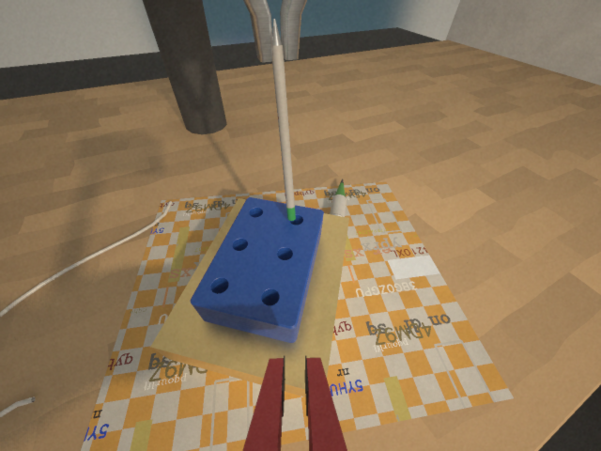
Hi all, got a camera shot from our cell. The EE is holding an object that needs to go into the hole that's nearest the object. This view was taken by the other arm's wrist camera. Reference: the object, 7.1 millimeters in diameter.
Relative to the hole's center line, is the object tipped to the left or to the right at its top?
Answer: left
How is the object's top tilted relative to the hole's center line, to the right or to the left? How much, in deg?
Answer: left, 3.6°
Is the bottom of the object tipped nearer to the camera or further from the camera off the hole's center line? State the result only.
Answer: nearer
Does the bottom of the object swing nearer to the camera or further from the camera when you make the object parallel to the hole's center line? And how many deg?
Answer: further, 12.8°
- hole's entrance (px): (296, 219)
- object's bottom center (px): (291, 219)
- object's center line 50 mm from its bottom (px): (287, 164)
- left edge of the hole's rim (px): (289, 219)
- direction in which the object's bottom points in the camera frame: [0.05, 0.81, 0.59]
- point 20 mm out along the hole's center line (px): (296, 203)
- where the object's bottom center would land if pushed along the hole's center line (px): (291, 220)
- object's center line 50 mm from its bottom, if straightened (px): (291, 172)
